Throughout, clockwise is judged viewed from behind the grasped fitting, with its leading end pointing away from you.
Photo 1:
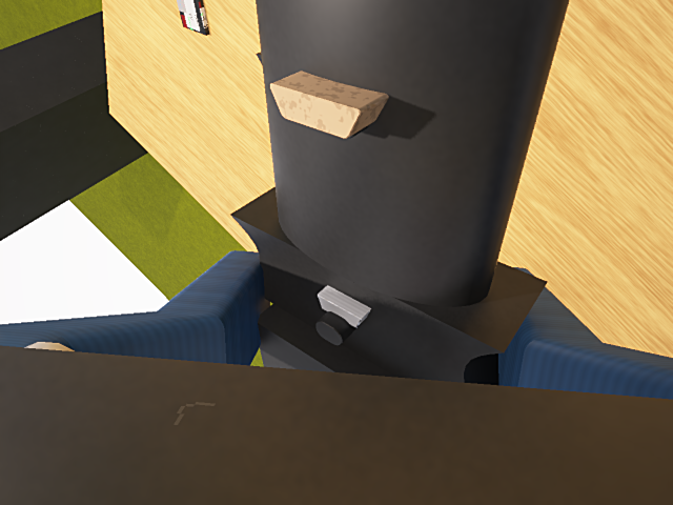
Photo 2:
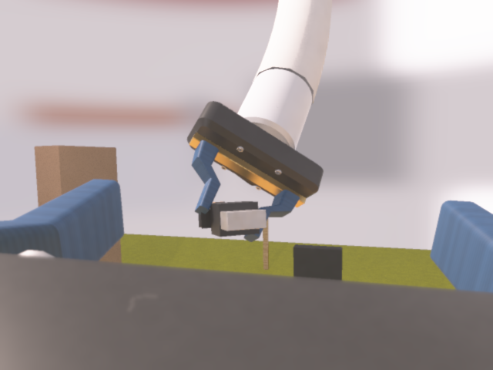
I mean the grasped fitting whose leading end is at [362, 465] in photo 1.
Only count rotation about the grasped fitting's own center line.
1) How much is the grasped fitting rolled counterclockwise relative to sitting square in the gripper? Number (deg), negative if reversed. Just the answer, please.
-31.8
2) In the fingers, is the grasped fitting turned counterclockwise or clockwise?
Clockwise
